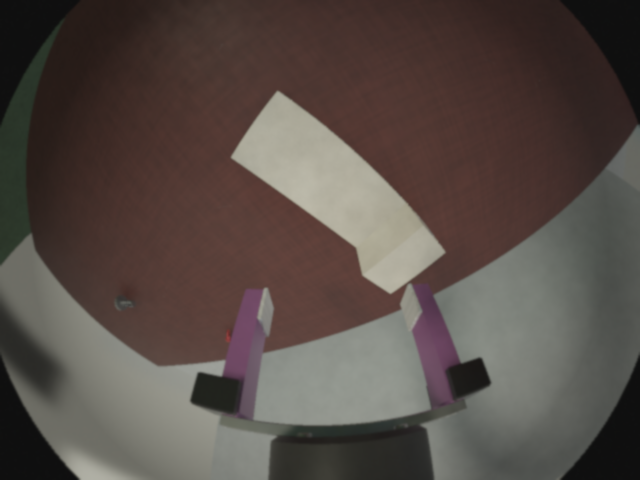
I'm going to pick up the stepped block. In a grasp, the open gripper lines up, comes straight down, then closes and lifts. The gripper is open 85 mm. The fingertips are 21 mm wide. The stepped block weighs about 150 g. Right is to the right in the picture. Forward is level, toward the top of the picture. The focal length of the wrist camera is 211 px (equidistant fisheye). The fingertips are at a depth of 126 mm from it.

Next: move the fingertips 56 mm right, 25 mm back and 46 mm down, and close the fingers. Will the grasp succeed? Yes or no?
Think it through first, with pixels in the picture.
Open fingertips: (349, 275) and (436, 270)
Their height above the table: 26 mm
Way in: clear.
The fingers overlap it by 18 mm from their tips.
They meet a corner or a slope.
That's too steep for friction to hold.
Answer: No
